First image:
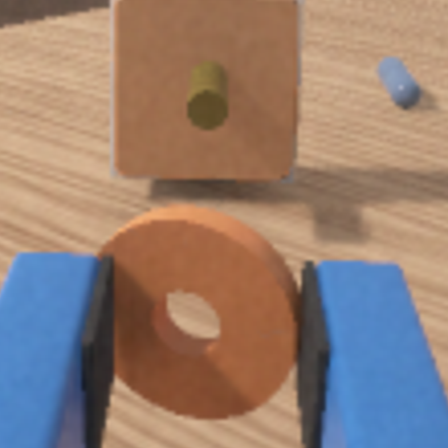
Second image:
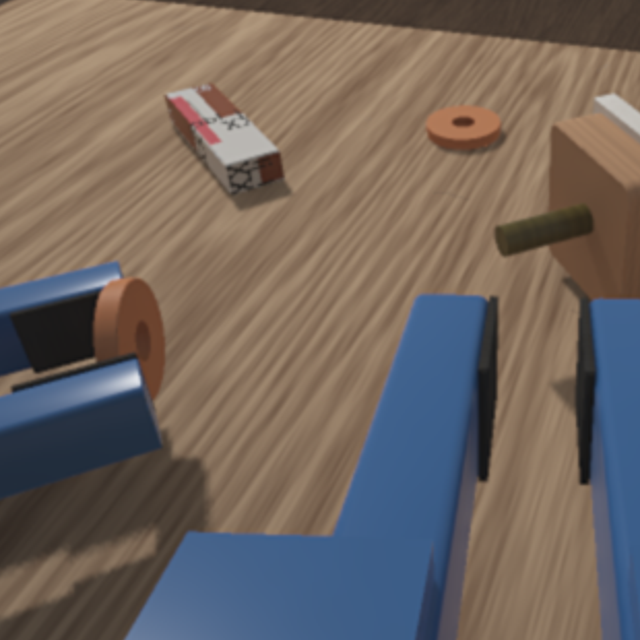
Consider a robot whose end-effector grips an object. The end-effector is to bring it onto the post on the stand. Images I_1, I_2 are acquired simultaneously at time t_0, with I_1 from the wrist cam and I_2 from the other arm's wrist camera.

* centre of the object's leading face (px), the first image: [199, 307]
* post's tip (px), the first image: [207, 110]
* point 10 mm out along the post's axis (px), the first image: [207, 123]
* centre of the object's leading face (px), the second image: [143, 340]
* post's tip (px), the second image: [501, 241]
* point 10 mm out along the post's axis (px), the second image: [467, 250]
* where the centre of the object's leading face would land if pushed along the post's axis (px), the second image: [501, 243]
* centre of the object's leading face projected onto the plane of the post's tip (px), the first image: [207, 113]
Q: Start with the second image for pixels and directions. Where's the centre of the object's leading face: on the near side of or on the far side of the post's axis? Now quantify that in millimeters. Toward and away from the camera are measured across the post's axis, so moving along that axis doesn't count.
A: 0.4 mm to the far side
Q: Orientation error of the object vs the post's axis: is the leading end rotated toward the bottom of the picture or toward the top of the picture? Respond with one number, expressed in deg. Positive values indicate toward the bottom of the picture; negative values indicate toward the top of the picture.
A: 10
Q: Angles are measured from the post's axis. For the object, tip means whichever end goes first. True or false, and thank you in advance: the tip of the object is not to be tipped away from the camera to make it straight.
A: False
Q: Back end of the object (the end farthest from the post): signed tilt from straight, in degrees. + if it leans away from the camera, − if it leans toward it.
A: 17°
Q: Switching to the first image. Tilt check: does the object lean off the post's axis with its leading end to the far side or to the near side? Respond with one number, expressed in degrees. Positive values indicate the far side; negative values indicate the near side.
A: -3
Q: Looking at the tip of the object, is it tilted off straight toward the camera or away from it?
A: Toward
